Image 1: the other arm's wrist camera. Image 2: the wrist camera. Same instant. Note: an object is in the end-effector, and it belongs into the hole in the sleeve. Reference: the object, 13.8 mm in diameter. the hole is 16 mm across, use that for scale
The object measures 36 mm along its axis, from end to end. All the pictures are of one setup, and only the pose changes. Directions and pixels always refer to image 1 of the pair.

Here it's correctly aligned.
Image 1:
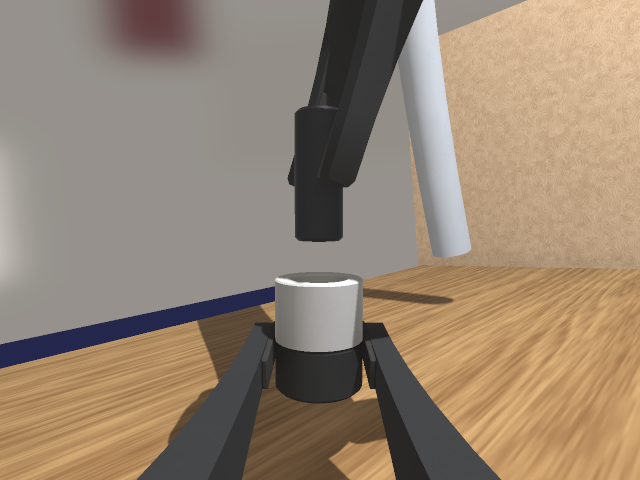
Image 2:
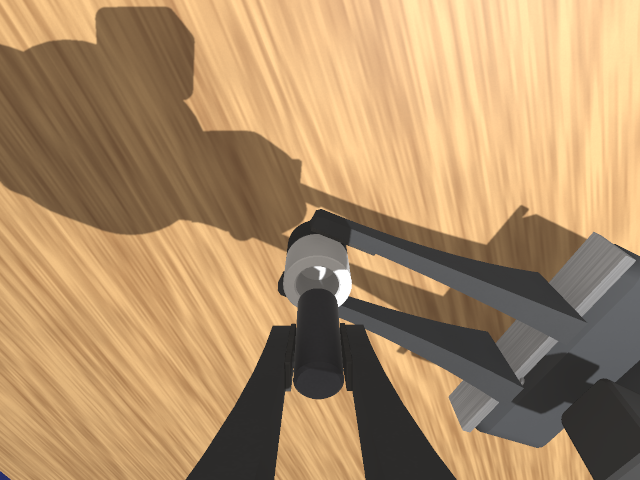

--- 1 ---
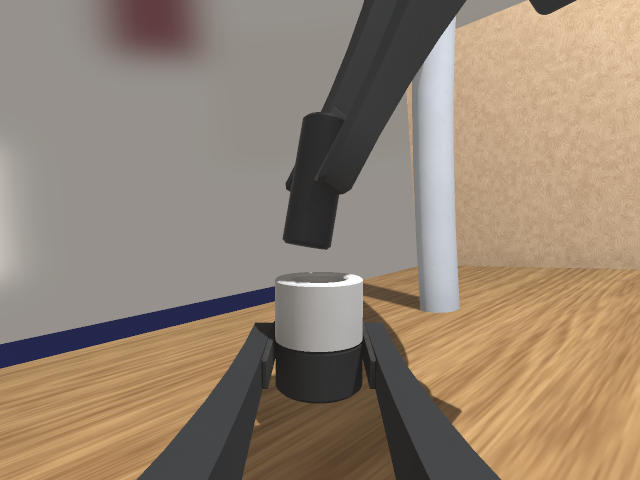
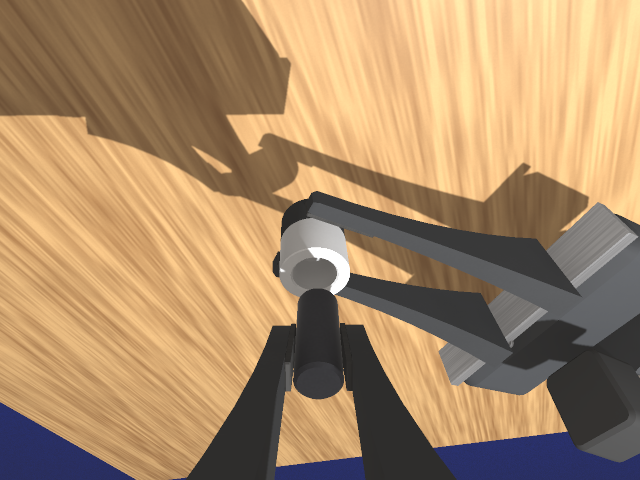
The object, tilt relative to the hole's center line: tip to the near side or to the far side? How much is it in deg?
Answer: near side, 7 degrees

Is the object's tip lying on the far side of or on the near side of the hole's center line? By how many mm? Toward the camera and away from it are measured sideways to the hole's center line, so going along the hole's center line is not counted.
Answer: near side, 2 mm

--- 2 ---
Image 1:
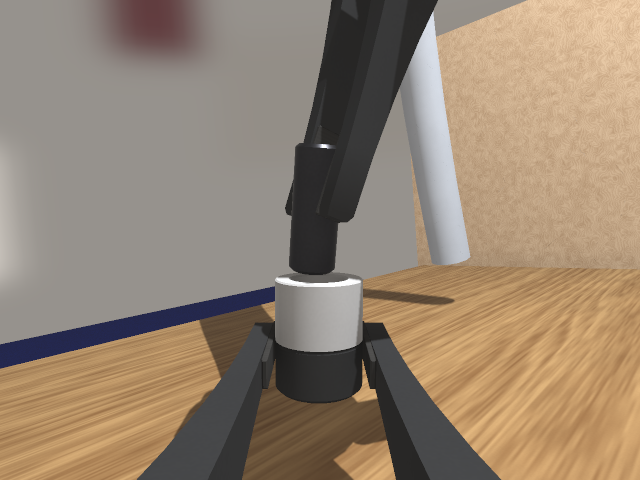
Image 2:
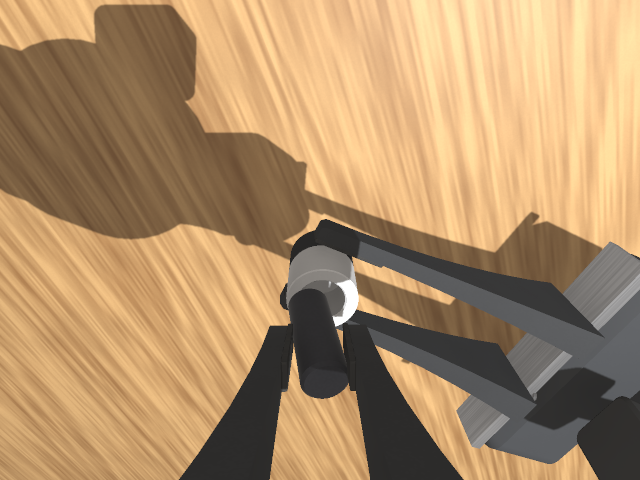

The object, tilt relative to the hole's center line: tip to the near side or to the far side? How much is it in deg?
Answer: far side, 8 degrees

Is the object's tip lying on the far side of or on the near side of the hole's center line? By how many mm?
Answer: far side, 5 mm
